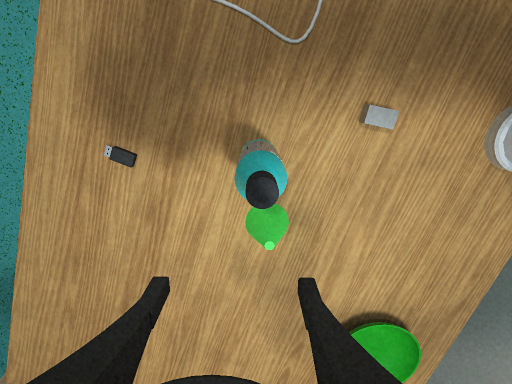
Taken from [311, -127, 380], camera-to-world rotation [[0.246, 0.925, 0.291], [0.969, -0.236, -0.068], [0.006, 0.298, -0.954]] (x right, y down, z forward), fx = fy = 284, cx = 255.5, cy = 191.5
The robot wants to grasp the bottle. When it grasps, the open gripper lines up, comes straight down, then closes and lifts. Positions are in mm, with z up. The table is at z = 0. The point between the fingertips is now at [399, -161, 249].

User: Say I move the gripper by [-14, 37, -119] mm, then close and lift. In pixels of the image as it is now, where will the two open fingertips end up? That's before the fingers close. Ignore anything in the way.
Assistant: [239, 183] and [315, 184]

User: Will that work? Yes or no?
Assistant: Yes

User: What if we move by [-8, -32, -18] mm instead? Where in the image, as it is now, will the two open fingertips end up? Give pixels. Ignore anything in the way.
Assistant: [123, 265] and [239, 267]

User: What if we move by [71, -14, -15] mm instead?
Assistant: [192, 363] and [295, 363]

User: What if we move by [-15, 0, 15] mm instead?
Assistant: [150, 277] and [295, 278]

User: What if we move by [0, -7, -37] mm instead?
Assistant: [176, 252] and [280, 253]

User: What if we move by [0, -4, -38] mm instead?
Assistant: [179, 250] and [282, 251]

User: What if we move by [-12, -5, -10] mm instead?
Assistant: [159, 256] and [282, 258]

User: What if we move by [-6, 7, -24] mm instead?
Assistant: [188, 249] and [301, 250]

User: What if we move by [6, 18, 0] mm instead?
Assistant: [204, 285] and [331, 287]
